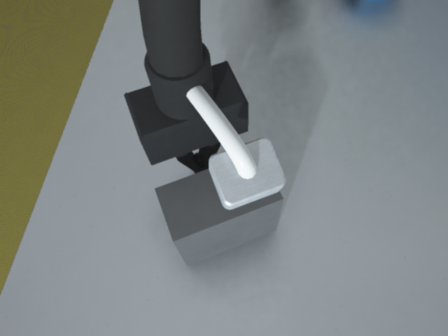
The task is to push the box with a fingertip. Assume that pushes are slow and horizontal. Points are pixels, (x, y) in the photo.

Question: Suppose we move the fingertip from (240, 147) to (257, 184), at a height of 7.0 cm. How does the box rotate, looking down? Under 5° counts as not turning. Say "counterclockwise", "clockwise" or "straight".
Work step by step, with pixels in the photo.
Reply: In the photo, it goes mostly down.
The center of mass is at (221, 211). Projected to the push's height, it's at (220, 203).
The push's line passes right of the center of mass.
Pushing down, right of the center of mass, turns it clockwise.
Answer: clockwise
